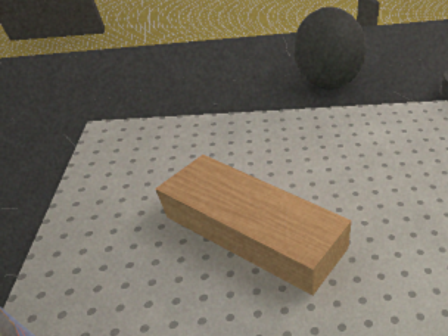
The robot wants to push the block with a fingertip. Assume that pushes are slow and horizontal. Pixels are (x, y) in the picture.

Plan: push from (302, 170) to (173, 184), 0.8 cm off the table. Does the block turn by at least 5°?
Yes
